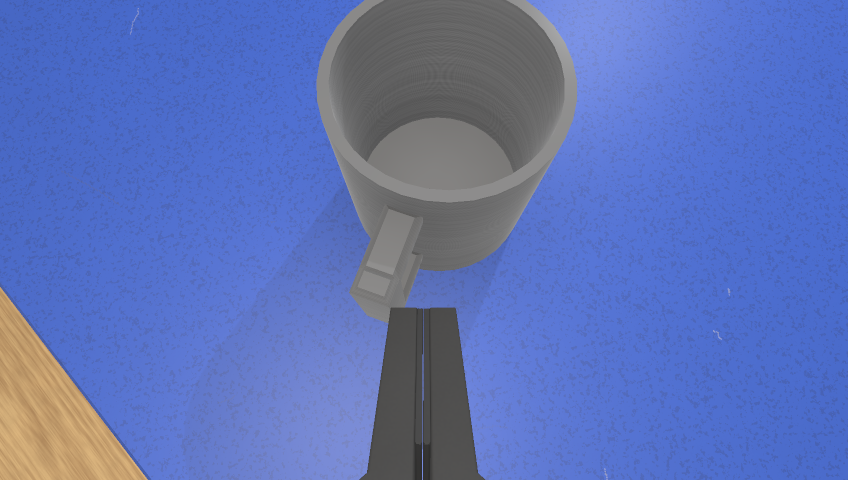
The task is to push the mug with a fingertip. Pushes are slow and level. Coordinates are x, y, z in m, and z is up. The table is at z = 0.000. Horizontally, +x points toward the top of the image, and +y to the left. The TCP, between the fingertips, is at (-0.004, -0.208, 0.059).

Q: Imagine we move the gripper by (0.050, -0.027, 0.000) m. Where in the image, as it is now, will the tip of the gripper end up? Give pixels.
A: (506, 171)

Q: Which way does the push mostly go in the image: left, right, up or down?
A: up

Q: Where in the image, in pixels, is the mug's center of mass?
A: (435, 168)

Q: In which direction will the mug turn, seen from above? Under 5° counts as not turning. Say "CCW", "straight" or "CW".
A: CCW
